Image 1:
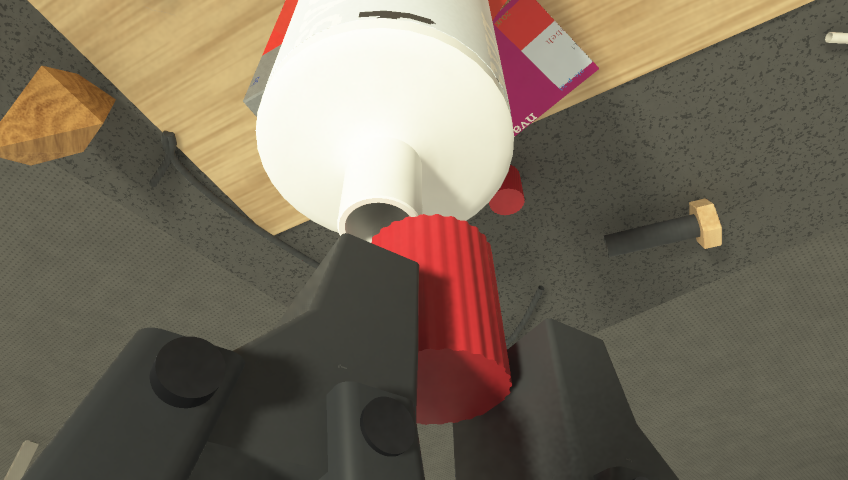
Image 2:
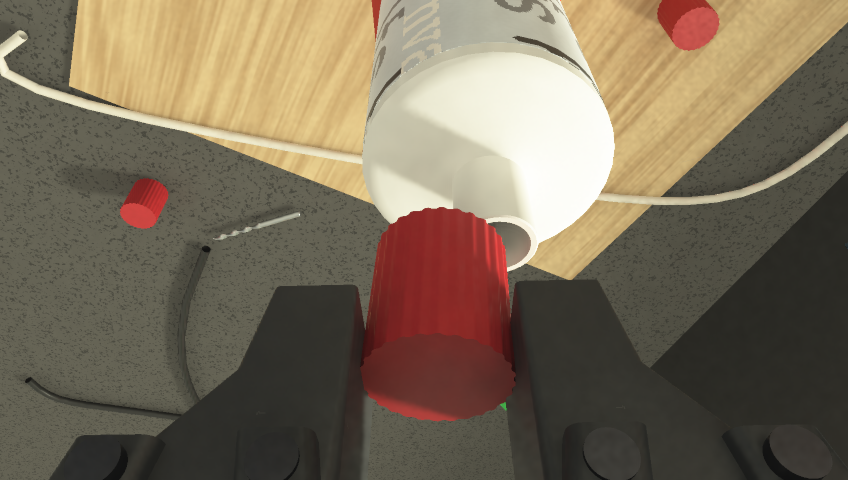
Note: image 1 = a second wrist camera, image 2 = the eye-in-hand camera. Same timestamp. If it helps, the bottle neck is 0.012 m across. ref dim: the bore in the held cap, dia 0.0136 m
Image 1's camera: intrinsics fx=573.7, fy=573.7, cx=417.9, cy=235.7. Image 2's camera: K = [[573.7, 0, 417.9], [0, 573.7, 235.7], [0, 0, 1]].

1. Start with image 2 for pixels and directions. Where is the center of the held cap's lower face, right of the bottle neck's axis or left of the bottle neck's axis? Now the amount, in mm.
left, 8.1 mm

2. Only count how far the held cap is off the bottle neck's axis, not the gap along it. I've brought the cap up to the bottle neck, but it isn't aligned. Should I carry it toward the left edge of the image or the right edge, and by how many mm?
The right edge, 8.1 mm

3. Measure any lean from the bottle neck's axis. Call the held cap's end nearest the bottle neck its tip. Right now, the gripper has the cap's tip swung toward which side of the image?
Right

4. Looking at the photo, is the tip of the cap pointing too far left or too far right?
It's pointing too far right.

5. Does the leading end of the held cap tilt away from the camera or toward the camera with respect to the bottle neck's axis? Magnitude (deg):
away, 1°
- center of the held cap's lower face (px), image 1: (428, 259)
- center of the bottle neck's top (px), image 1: (379, 229)
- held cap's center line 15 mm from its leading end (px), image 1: (432, 349)
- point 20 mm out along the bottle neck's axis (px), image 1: (370, 348)
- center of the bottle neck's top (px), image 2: (496, 246)
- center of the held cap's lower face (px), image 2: (440, 255)
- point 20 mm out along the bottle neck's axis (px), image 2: (512, 364)
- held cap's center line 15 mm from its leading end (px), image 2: (438, 341)
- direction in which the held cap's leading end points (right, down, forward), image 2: [0.05, -0.68, 0.73]
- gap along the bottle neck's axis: 1.7 mm
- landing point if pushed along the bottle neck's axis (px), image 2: (440, 247)
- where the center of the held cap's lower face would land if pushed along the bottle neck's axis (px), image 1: (428, 250)

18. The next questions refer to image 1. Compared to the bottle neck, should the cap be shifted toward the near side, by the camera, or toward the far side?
Toward the near side, 4.1 mm.
